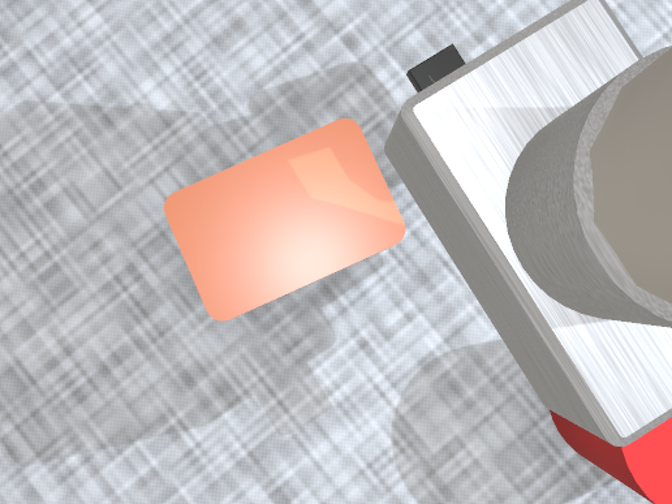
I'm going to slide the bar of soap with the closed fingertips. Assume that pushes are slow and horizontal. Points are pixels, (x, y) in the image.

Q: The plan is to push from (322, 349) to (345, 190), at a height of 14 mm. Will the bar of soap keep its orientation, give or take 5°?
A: No.
